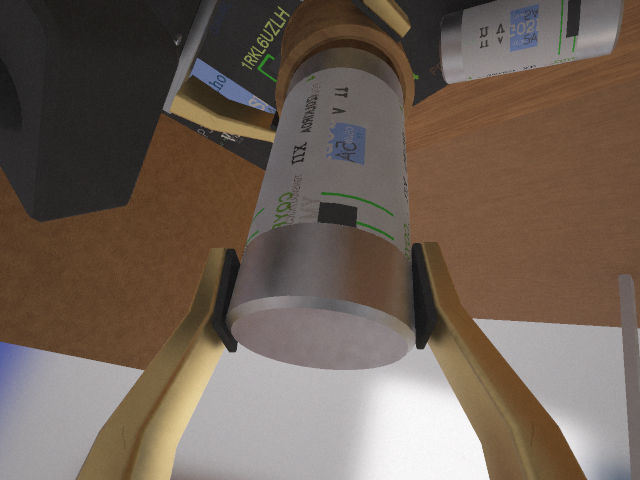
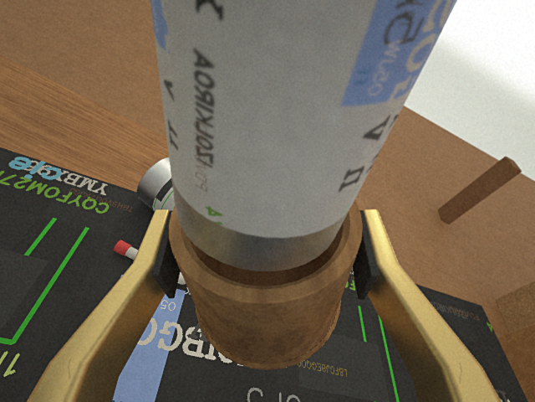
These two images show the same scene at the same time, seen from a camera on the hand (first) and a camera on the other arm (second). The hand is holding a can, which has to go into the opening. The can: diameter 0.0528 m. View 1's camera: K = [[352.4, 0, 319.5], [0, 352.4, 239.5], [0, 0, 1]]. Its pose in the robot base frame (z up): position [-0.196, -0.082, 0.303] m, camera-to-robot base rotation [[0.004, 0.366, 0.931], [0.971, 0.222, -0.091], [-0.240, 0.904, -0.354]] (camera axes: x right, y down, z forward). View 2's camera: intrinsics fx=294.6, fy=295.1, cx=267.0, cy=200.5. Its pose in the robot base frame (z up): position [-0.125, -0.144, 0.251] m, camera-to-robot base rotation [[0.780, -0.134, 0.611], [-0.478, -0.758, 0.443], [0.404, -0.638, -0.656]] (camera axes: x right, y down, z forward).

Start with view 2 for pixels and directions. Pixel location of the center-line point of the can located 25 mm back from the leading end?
[270, 139]

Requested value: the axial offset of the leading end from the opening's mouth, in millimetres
6

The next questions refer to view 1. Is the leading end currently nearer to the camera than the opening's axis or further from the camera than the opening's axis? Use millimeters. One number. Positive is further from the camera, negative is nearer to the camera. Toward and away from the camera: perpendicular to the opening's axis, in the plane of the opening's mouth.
-3

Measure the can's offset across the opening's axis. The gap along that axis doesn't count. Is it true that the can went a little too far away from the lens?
No

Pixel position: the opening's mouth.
[344, 102]

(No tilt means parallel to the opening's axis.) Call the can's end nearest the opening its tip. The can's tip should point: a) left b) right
a

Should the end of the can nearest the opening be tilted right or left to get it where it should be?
left

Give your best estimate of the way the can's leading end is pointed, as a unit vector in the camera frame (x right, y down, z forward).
[0.10, -0.82, 0.57]

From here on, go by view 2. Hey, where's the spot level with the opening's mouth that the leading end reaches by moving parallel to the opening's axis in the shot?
[259, 216]

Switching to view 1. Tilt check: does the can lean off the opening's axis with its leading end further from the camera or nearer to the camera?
Nearer

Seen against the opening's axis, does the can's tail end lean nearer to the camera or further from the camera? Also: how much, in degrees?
6° further

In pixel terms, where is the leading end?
[344, 103]

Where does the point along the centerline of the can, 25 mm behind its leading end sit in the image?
[340, 138]

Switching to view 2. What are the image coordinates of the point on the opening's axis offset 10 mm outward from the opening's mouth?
[264, 191]

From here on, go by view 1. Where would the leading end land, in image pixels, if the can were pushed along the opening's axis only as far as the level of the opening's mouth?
[343, 96]

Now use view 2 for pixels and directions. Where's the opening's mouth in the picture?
[265, 212]

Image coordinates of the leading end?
[259, 203]
